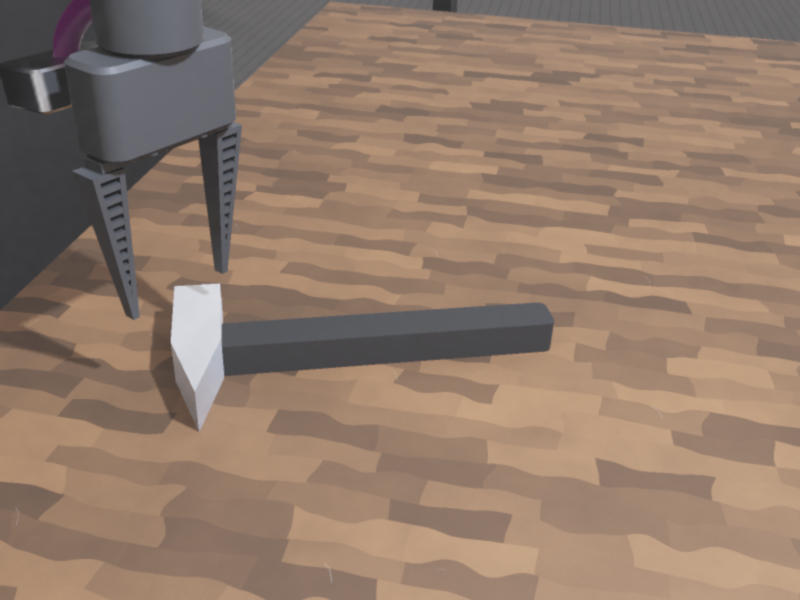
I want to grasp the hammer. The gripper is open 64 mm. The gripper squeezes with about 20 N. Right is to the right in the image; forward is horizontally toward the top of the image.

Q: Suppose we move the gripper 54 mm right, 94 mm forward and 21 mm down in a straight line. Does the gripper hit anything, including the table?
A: No.
